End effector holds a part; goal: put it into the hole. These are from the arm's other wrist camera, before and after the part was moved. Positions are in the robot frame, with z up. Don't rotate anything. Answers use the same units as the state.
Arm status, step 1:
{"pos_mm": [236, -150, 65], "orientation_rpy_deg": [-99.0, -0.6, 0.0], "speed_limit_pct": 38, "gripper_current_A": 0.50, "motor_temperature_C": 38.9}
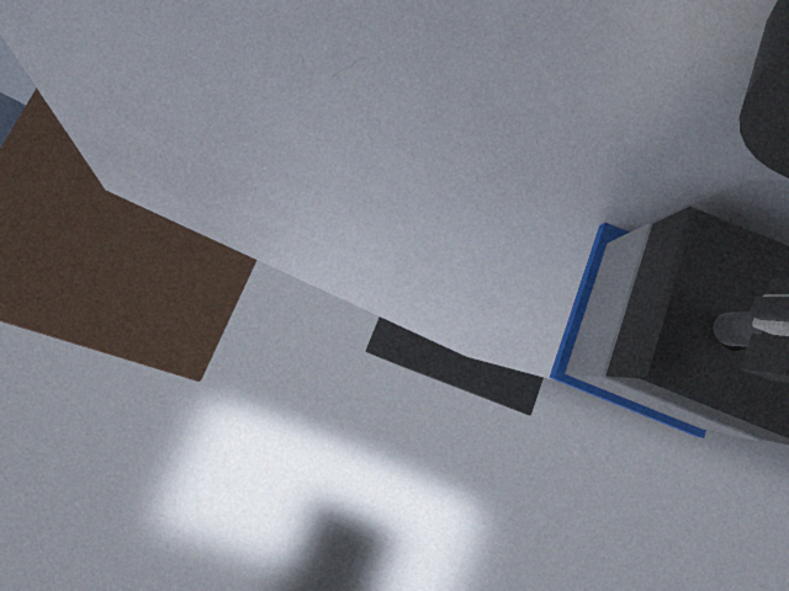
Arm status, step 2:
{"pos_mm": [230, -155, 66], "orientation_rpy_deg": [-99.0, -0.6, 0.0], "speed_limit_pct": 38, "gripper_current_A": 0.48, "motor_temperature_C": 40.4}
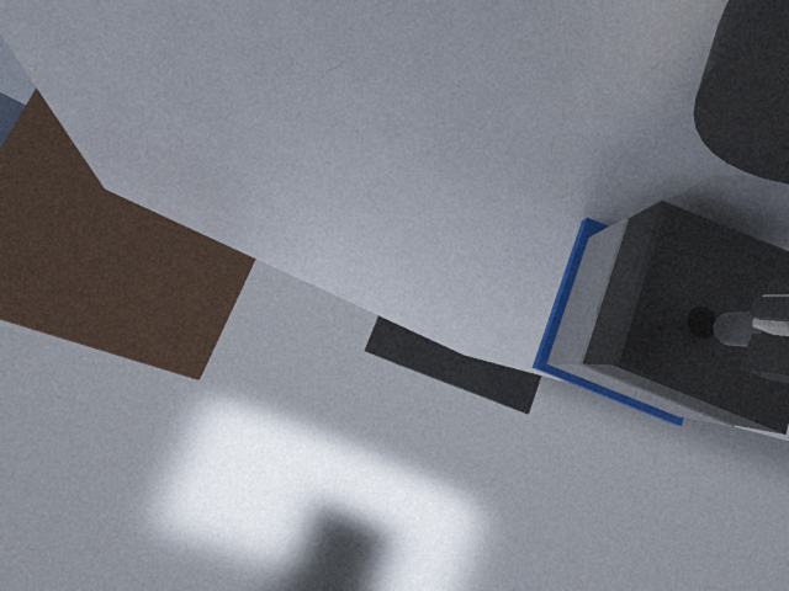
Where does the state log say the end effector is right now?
[230, -155, 66]
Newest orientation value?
[-99.0, -0.6, 0.0]
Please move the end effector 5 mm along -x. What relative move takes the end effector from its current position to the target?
[-5, 0, 0]
